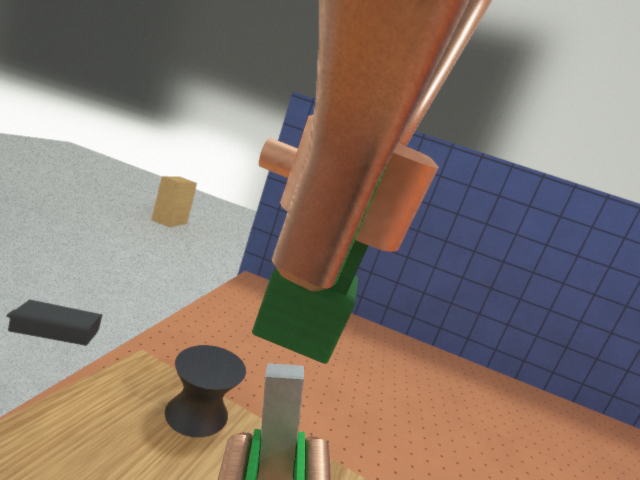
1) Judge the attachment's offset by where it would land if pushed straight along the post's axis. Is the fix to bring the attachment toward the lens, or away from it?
Away from the lens, 2.0 mm.
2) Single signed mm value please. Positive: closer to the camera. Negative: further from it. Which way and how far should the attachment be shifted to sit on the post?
-2.0
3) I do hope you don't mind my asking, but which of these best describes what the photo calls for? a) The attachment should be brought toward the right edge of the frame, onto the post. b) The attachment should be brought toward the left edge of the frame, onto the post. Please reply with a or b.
b
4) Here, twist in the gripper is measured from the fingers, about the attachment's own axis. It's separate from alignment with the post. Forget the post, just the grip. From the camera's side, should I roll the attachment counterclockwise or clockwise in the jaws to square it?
clockwise
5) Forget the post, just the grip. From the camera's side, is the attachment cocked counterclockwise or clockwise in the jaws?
counterclockwise
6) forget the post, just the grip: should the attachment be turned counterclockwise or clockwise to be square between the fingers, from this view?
clockwise
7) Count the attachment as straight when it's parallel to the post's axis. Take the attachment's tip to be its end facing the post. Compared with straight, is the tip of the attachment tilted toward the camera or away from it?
The tip is tilted 12.6° away from the camera.
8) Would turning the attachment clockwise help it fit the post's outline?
No.
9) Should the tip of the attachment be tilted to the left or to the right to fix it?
The tip should be tilted to the right.
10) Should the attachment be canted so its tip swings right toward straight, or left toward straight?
Right
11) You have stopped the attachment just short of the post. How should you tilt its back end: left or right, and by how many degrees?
Left, 13.4°
